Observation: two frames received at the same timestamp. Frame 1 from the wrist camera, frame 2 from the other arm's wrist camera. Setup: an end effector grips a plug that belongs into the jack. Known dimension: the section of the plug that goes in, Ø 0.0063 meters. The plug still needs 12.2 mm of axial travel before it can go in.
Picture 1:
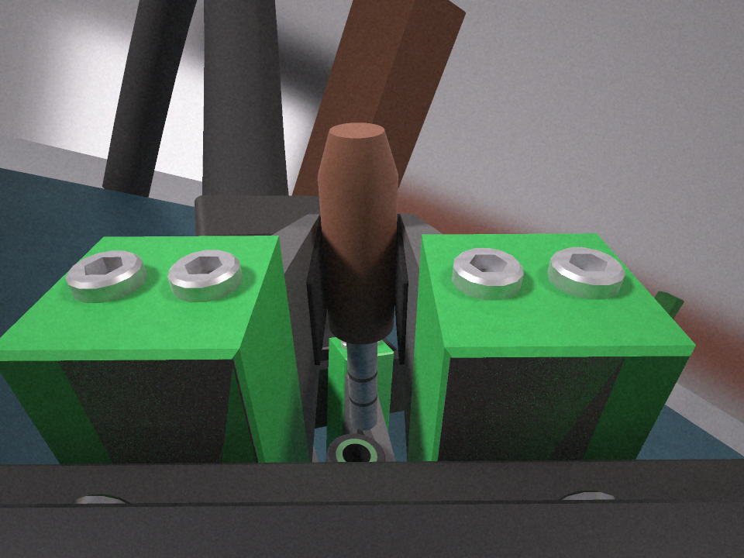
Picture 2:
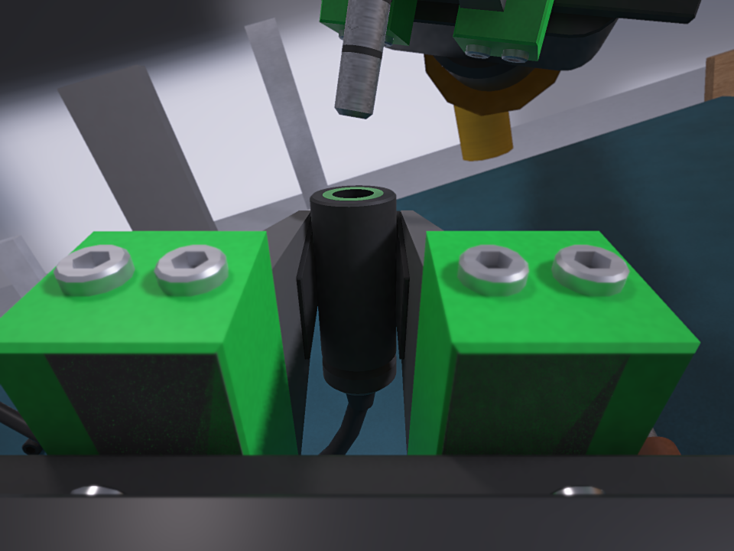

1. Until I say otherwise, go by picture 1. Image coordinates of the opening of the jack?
(356, 454)
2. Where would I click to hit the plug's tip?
(363, 422)
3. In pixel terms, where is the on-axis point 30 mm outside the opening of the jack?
(374, 357)
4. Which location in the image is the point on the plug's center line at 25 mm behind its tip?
(361, 341)
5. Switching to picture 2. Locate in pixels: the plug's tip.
(352, 117)
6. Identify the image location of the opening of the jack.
(353, 193)
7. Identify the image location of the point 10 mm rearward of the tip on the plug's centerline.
(362, 49)
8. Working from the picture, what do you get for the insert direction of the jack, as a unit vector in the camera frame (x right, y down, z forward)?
[0.03, 0.92, 0.39]
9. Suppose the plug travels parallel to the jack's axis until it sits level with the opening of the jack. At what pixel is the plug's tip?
(355, 192)
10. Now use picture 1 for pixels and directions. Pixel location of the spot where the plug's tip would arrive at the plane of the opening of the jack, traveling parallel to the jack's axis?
(356, 459)
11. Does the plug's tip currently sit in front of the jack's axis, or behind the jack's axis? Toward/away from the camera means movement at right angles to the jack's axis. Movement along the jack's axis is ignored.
In front
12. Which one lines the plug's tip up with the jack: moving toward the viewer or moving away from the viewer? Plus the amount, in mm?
1.3 mm away
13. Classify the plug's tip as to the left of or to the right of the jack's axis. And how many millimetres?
0.3 mm right
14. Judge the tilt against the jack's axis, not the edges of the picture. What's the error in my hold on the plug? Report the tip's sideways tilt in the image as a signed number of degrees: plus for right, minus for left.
7.8°
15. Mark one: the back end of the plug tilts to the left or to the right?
left
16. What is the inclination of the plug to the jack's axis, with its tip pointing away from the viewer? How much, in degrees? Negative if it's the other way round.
8.6
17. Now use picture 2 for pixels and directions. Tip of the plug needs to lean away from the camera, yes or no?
Yes
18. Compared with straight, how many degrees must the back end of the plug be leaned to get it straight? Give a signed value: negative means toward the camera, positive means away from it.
-3.5°
